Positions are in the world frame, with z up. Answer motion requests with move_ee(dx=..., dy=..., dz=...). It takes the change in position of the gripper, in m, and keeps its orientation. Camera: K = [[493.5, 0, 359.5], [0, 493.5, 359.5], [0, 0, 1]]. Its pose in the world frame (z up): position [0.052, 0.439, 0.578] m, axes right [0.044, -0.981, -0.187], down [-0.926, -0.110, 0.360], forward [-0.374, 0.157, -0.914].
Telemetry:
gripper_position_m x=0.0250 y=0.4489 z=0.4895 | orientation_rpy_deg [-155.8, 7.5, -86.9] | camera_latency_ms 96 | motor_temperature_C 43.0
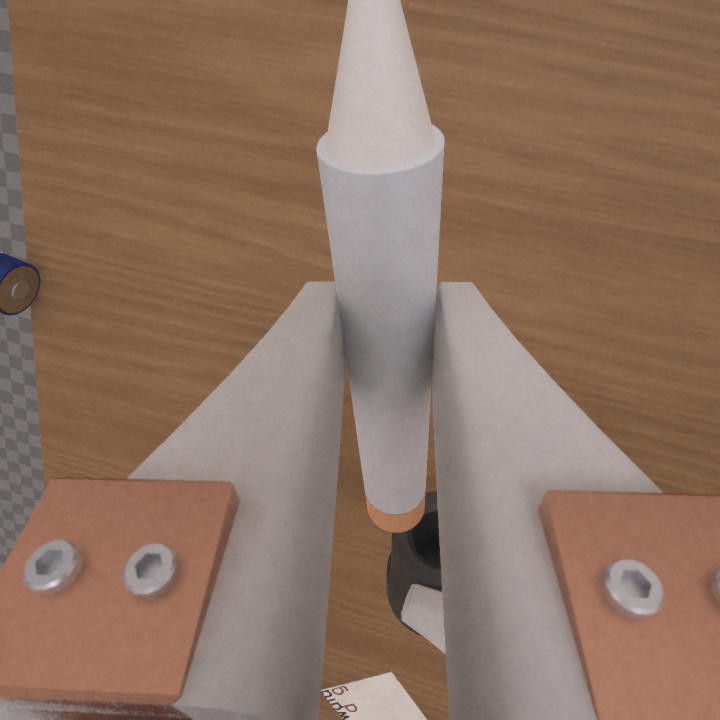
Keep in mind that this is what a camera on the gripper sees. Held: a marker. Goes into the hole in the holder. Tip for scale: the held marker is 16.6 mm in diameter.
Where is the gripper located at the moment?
x=0.0250 y=0.4489 z=0.4895

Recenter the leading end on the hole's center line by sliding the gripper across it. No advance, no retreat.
move_ee(dx=0.0019, dy=-0.0149, dz=-0.0046)

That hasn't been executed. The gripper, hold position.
move_ee(dx=0.0000, dy=0.0000, dz=0.0000)
